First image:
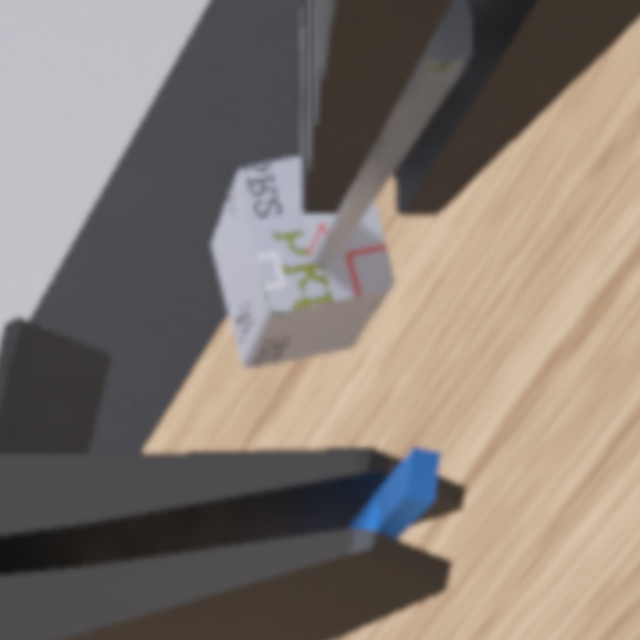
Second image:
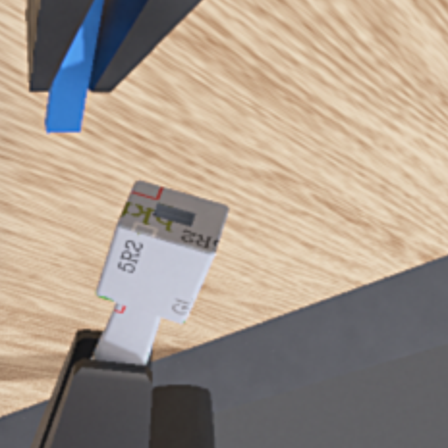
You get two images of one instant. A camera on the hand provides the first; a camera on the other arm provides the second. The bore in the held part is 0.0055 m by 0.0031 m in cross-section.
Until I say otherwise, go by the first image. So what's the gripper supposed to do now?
Tilt the held part's rear end 3° toward the top of the picture, pivoting on its leading end. Twist it 24° clockwise, as seen from its rear end. Move the held part 13 mm to the right and 17 mm toward the bottom of the picture. Then guide it straight on.
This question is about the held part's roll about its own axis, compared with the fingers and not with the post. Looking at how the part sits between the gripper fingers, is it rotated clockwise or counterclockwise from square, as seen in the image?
Counterclockwise
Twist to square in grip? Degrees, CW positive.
+14°
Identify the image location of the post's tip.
(423, 473)
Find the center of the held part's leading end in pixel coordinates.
(283, 294)
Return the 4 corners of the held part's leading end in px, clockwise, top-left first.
(209, 240), (323, 217), (357, 348), (242, 372)
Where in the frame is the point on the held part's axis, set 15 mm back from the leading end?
(316, 226)
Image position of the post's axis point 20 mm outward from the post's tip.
(491, 393)
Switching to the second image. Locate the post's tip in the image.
(62, 127)
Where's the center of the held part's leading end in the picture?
(174, 214)
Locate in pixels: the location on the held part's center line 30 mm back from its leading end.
(123, 348)
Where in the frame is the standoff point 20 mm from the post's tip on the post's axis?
(47, 224)
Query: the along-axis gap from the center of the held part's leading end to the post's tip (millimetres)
3 mm
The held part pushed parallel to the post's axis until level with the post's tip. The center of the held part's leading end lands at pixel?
(179, 198)
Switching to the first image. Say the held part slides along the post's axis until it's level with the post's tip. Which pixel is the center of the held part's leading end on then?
(277, 307)
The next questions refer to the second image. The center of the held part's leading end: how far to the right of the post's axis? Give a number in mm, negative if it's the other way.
+18
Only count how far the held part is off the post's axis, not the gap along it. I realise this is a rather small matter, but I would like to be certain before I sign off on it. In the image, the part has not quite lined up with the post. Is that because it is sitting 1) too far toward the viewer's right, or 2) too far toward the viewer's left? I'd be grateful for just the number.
1
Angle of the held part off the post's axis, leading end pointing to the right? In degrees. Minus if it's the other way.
+3
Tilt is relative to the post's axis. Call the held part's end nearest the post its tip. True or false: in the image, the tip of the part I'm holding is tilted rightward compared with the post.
True
